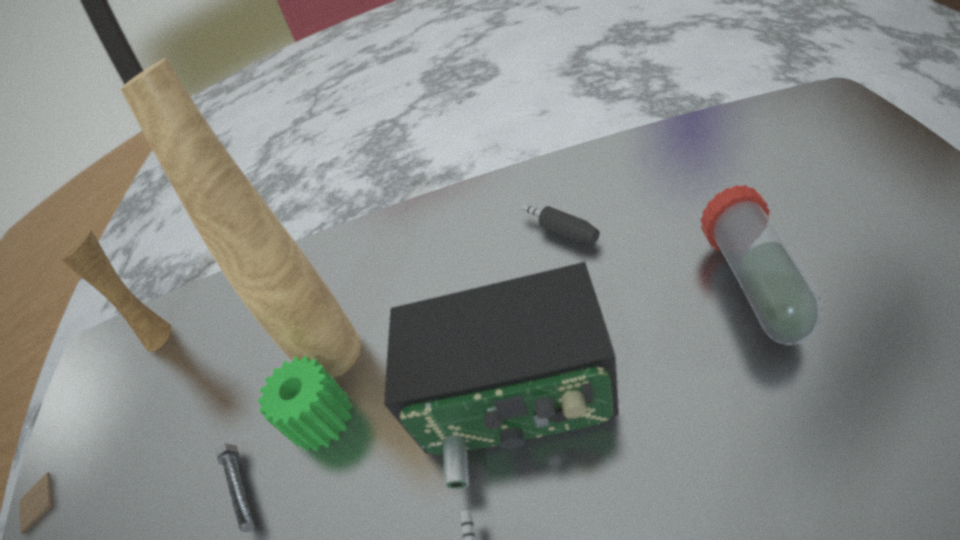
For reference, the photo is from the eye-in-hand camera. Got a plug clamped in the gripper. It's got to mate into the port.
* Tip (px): (465, 511)
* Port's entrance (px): (456, 484)
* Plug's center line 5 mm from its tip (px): (467, 526)
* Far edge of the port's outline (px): (456, 487)
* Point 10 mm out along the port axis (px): (458, 516)
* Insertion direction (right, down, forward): [-0.07, -0.68, 0.73]
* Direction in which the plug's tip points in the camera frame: [-0.12, -0.59, 0.80]
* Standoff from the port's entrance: 0.0082 m
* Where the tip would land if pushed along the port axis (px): (464, 485)
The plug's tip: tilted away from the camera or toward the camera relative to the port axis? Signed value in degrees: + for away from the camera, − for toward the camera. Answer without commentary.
+7
